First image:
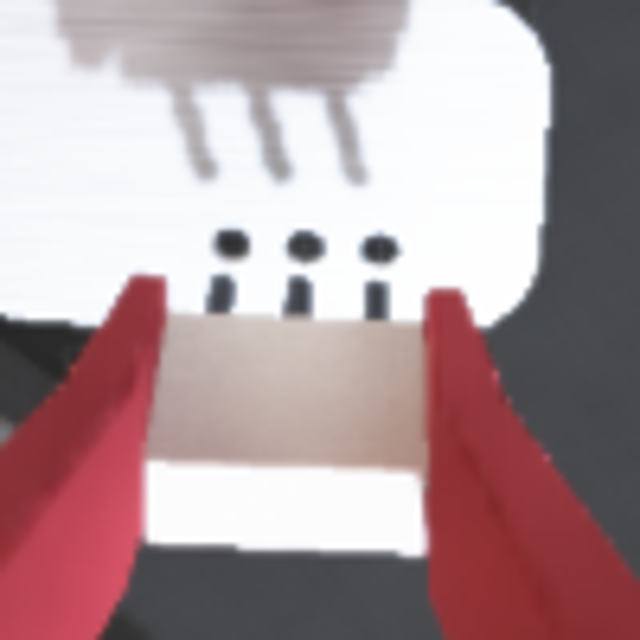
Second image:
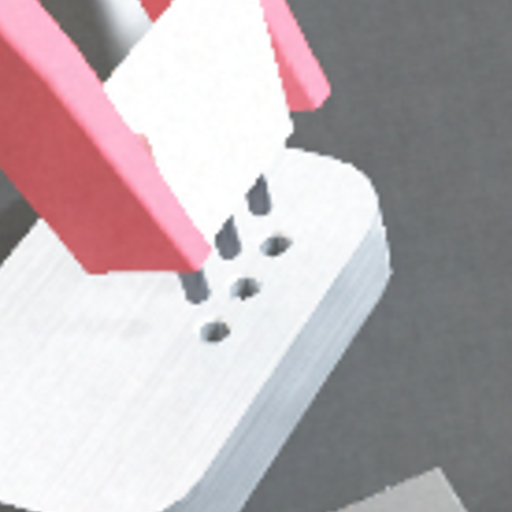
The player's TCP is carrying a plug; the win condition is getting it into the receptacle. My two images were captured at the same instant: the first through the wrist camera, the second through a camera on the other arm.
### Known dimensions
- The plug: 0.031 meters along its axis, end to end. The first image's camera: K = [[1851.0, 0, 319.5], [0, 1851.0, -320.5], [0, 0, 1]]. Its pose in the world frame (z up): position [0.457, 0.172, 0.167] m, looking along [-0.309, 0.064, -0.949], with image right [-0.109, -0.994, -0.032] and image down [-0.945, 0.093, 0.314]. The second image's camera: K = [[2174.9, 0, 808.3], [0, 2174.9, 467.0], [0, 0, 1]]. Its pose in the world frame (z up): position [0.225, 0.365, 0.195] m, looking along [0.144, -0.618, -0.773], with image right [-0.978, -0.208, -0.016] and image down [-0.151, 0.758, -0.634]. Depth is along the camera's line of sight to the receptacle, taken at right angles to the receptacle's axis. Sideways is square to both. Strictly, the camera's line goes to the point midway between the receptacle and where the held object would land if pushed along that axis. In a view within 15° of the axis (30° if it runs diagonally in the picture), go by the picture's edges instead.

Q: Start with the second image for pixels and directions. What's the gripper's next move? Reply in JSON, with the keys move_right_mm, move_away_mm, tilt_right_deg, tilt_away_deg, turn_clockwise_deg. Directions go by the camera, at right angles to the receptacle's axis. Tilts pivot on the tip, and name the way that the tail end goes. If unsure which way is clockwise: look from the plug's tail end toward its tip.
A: {"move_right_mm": 0.3, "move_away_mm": 0.3, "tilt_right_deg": 0, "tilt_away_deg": 0, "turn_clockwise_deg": 0}
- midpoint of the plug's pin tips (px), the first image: x=299, y=286
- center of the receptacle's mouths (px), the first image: x=305, y=248
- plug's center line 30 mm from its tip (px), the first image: x=285, y=497
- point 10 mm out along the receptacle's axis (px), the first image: x=301, y=307
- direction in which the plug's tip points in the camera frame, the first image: [0.03, -0.31, 0.95]
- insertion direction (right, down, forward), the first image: [0.03, -0.31, 0.95]
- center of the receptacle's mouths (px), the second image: x=243, y=285
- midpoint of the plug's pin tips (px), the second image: x=230, y=250
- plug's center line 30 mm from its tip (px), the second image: x=171, y=63
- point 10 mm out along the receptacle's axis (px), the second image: x=225, y=229
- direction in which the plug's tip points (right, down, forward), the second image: [0.02, 0.63, 0.77]
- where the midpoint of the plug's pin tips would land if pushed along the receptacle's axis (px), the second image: x=241, y=287
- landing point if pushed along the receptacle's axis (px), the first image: x=301, y=248
